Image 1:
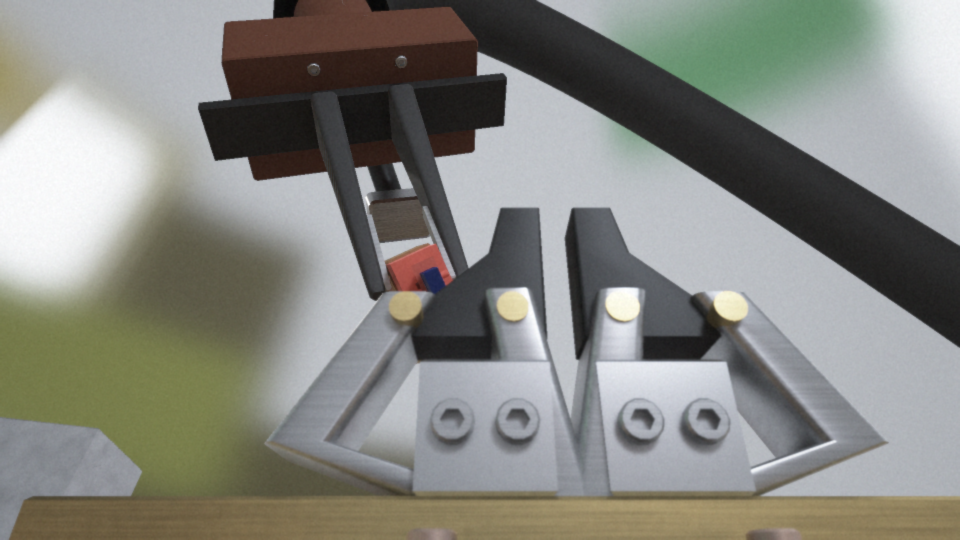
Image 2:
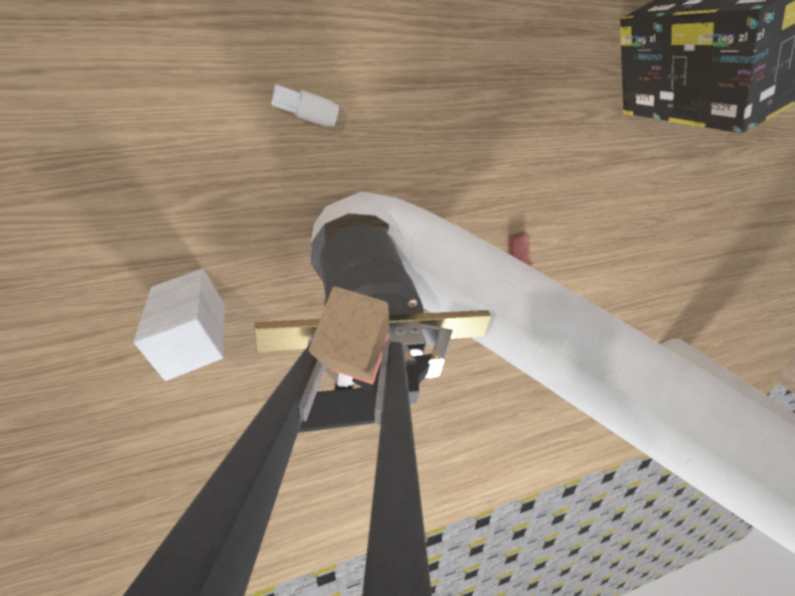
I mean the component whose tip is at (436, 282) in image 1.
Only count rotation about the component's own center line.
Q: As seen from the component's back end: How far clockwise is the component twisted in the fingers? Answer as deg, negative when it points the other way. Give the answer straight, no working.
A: 14.9
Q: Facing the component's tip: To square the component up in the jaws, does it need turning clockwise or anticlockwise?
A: clockwise
